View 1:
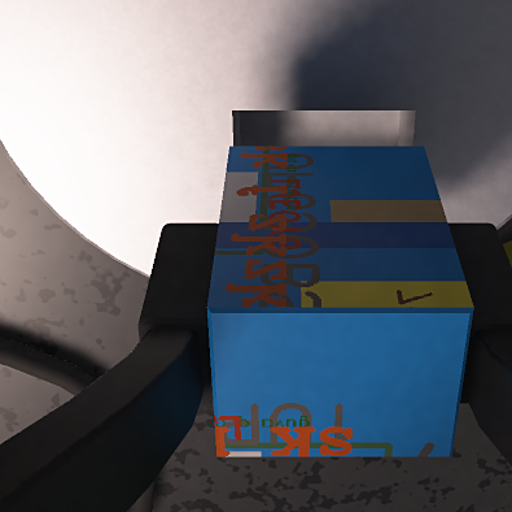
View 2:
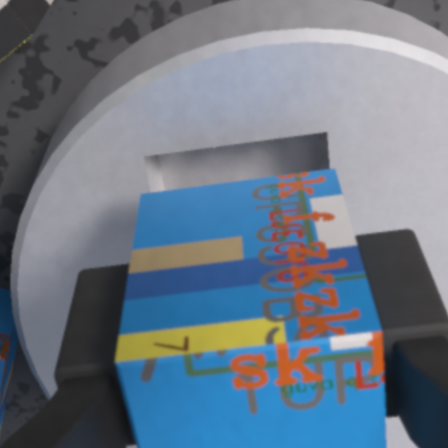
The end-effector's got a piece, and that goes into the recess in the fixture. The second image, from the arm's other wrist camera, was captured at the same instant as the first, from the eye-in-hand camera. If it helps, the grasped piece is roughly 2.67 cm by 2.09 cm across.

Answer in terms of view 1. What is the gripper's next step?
It's lined up and straight, so guide it straight in.
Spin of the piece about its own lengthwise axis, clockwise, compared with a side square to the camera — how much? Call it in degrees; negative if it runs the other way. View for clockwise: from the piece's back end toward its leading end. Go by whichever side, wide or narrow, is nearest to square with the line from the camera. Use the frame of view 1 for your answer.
+5
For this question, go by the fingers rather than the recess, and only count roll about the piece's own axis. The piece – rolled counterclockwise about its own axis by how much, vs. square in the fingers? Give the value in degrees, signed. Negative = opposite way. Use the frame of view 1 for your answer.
0
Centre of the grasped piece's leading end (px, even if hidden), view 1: (324, 211)
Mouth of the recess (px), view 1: (322, 175)
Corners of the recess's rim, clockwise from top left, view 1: (232, 110), (415, 110), (405, 234), (237, 234)
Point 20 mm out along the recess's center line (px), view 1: (327, 242)
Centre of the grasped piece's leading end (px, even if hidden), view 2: (246, 245)
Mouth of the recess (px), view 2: (243, 208)
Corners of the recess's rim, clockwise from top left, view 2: (143, 156), (327, 131), (336, 257), (167, 278)
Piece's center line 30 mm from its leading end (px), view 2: (255, 377)
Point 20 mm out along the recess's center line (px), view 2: (248, 277)
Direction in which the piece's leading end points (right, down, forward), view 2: [0.00, -0.55, 0.84]
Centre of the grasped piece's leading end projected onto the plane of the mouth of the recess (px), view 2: (243, 208)
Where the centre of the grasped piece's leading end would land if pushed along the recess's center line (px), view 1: (322, 175)
